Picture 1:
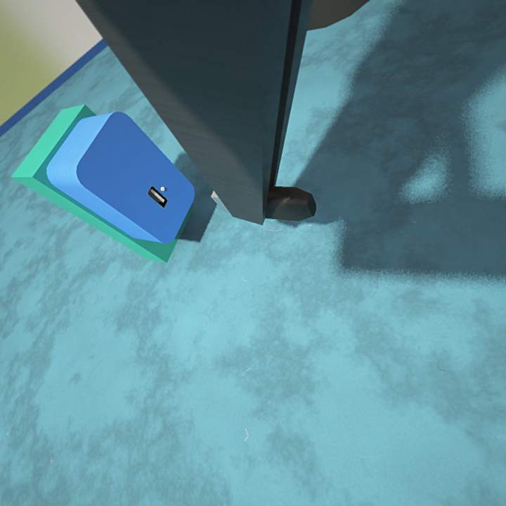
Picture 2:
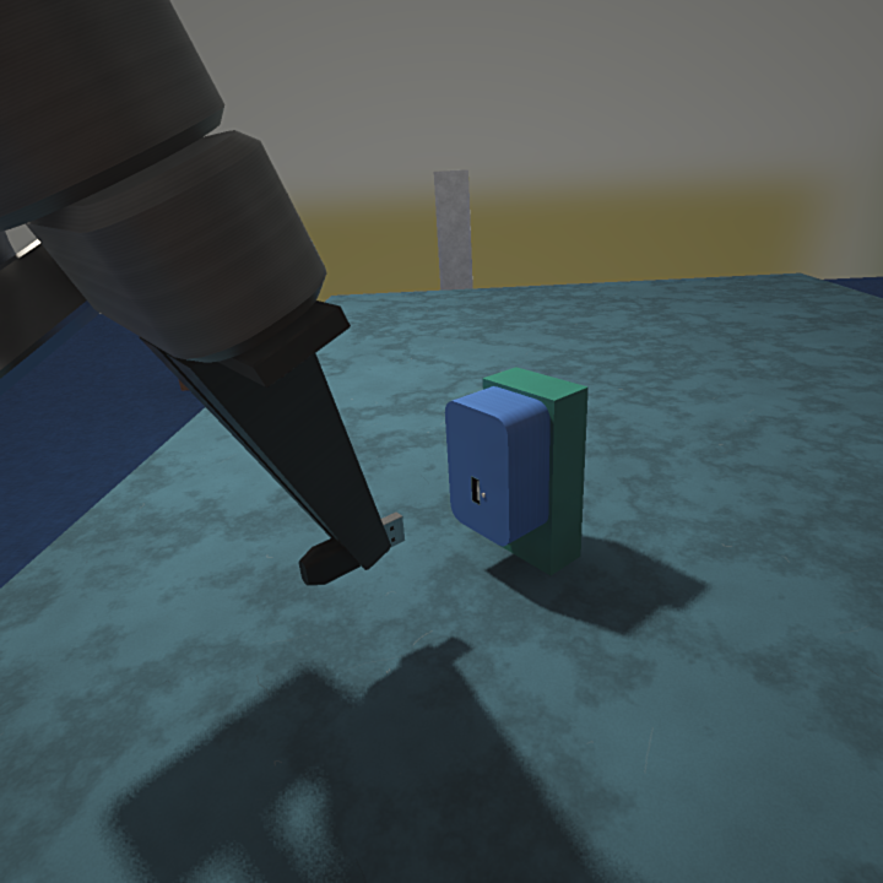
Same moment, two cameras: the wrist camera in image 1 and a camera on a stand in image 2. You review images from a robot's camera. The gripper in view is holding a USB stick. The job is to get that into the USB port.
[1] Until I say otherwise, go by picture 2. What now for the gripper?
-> It's lined up and straight, so slide it straight in.
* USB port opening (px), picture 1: (158, 197)
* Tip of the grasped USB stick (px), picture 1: (219, 200)
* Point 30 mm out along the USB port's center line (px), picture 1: (201, 199)
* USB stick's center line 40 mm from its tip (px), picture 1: (302, 204)
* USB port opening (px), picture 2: (475, 490)
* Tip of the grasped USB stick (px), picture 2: (400, 526)
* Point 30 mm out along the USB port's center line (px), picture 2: (422, 516)
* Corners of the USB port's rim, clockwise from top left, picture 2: (471, 476), (479, 480), (479, 505), (472, 500)
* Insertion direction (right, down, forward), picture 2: [0.77, -0.30, 0.57]
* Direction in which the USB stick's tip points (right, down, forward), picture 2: [0.76, -0.30, 0.57]
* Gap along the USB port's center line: 41 mm
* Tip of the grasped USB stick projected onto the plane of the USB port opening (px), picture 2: (475, 490)
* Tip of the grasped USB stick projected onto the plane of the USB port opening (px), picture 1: (158, 197)
